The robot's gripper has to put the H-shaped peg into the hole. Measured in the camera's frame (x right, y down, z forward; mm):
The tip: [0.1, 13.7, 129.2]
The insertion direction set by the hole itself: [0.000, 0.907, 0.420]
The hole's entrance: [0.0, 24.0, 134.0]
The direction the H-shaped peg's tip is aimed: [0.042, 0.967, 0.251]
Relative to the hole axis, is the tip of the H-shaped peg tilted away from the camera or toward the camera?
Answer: toward

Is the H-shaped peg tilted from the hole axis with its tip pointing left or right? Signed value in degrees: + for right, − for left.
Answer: 2

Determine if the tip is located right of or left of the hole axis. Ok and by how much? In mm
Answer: 0 mm
